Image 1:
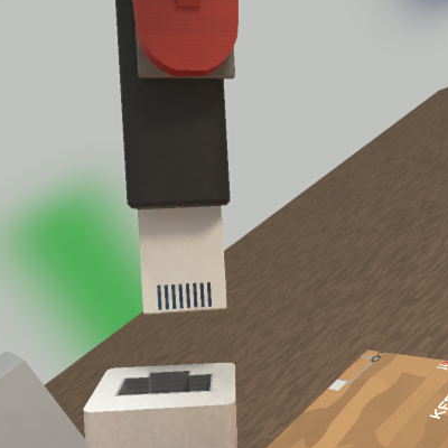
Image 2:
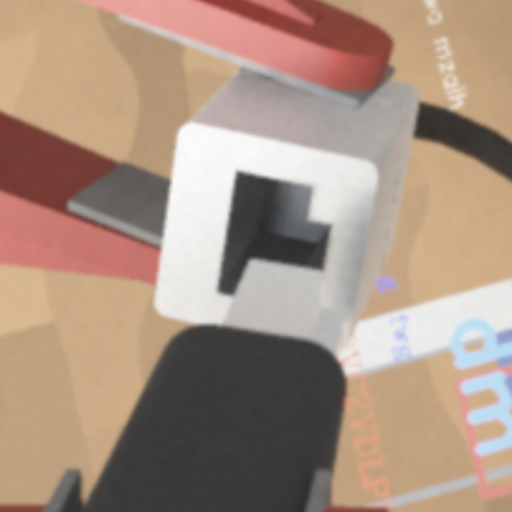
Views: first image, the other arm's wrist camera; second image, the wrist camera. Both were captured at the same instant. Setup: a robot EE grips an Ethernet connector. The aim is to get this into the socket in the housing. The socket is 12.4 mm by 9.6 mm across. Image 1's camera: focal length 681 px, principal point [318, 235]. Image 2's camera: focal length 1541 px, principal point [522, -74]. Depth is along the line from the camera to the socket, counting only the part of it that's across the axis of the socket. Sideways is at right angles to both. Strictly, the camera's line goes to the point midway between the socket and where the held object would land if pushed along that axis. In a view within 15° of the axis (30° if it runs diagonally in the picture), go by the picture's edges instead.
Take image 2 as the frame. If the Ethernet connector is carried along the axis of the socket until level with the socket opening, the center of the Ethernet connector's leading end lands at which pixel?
[306, 278]
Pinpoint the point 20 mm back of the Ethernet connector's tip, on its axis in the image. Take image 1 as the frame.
[179, 172]
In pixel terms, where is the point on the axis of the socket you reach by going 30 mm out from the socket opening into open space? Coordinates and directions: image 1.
[158, 171]
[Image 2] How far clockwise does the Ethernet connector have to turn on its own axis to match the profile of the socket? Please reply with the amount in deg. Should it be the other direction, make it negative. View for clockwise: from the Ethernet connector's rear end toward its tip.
1
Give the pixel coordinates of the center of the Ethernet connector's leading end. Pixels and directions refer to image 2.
[279, 327]
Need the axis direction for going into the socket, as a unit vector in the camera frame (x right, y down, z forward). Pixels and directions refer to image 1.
[0.01, 0.99, 0.11]
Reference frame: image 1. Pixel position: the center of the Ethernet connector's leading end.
[186, 308]
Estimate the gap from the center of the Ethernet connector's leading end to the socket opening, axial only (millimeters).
10
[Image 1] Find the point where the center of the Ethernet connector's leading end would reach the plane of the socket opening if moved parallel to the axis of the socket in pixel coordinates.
[189, 374]
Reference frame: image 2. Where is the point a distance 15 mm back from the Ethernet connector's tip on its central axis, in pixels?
[248, 414]
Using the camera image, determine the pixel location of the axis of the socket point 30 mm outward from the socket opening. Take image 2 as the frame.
[158, 403]
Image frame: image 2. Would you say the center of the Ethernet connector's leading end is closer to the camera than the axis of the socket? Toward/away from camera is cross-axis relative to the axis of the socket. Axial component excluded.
No
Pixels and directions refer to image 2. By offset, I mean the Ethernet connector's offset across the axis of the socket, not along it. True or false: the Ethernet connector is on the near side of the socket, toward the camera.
False
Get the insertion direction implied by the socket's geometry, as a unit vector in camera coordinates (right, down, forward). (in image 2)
[0.10, -0.20, 0.98]
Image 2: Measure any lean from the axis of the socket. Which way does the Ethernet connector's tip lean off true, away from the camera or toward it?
Away
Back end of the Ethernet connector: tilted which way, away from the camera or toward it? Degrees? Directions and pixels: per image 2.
Toward the camera, 3°
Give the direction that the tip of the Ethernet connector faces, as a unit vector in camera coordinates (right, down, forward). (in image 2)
[0.00, -0.19, 0.98]
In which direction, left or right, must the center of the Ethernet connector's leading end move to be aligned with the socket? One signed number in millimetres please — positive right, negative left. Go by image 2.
-5
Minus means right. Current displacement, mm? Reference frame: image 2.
-5 mm
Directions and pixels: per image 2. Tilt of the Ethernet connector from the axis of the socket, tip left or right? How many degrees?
4° left
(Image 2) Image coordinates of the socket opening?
[264, 240]
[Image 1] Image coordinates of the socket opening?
[166, 384]
